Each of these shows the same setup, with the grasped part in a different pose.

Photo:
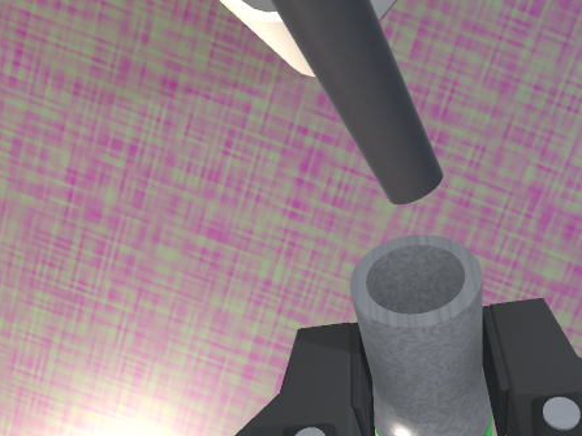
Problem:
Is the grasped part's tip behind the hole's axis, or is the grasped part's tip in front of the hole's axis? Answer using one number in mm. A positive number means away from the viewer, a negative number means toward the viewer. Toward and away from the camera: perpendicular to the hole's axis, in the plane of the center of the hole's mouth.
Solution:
3.6
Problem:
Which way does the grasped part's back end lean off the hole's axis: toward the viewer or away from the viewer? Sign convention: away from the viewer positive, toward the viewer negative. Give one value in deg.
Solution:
7
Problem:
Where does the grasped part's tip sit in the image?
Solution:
[415, 185]
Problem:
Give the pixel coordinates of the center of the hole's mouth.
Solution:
[415, 277]

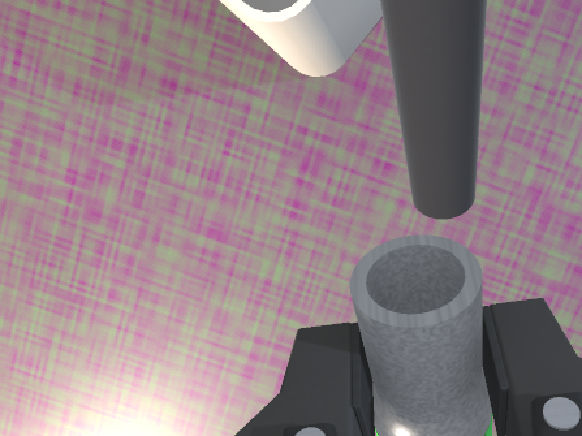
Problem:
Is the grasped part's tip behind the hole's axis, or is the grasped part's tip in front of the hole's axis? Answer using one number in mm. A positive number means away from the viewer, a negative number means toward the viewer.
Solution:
0.4
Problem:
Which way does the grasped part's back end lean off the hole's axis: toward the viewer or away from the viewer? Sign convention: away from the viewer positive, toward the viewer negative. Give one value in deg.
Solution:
-10
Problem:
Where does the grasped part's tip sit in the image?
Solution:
[443, 195]
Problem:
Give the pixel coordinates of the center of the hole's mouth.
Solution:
[415, 277]

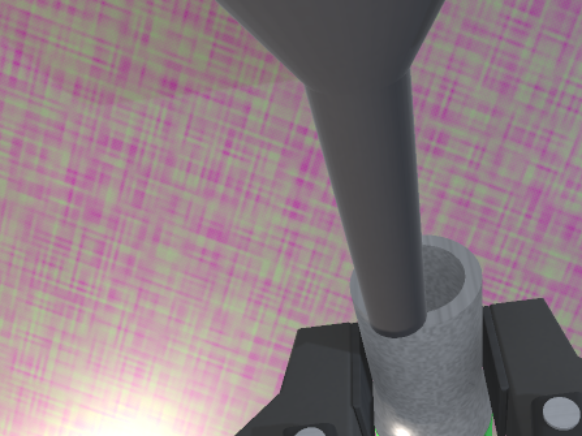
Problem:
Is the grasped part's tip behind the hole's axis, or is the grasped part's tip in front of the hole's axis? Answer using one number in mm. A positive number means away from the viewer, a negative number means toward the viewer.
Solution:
-7.2
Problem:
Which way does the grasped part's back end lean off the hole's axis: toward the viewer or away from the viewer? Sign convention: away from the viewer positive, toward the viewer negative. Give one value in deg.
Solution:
0
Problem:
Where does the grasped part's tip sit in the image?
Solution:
[397, 315]
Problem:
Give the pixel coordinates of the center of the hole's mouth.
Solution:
[415, 277]

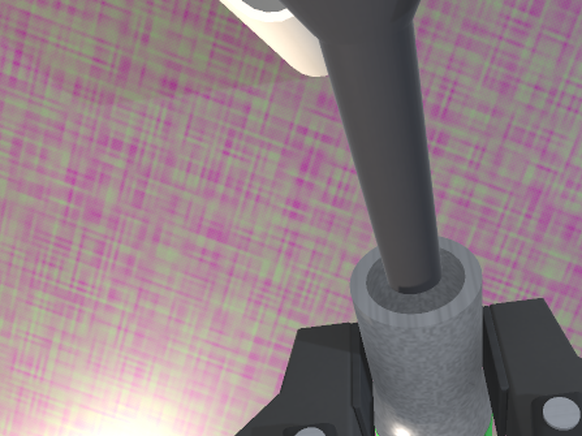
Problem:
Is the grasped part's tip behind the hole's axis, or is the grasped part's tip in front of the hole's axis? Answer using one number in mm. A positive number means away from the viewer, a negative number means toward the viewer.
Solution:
-0.2
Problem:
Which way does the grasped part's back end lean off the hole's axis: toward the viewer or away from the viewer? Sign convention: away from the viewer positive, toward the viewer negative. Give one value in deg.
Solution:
4
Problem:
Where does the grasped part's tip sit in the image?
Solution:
[414, 275]
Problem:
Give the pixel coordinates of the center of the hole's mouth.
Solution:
[415, 277]

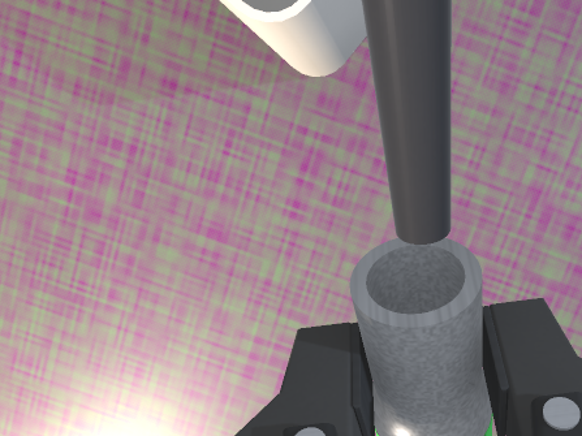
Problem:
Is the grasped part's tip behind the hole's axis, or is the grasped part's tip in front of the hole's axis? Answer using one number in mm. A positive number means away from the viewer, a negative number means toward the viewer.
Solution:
4.7
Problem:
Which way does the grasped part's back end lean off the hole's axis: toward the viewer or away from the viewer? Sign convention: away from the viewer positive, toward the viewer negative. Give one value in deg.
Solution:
5
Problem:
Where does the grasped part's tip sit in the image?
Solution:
[423, 228]
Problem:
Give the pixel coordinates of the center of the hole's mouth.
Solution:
[415, 277]

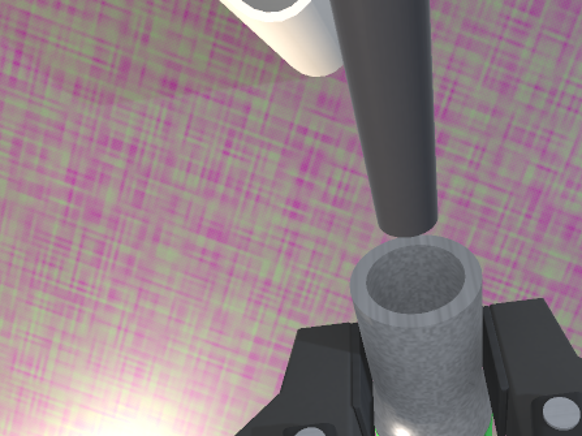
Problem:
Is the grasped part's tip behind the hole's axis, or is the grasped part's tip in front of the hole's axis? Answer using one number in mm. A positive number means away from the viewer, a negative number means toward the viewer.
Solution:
0.0
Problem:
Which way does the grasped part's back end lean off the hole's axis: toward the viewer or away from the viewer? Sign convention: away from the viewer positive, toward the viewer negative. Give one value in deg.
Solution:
0
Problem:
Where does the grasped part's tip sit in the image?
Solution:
[407, 218]
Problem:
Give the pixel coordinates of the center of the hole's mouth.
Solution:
[415, 277]

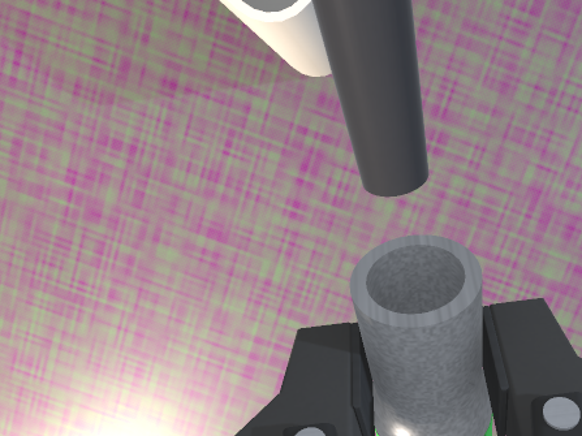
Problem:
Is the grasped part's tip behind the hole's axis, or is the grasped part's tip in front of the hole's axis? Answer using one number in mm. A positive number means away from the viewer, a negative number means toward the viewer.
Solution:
-2.1
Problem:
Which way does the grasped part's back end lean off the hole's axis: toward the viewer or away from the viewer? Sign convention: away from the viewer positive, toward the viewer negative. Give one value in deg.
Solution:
1
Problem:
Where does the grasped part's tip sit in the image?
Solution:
[395, 176]
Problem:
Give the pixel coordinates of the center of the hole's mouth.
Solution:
[415, 277]
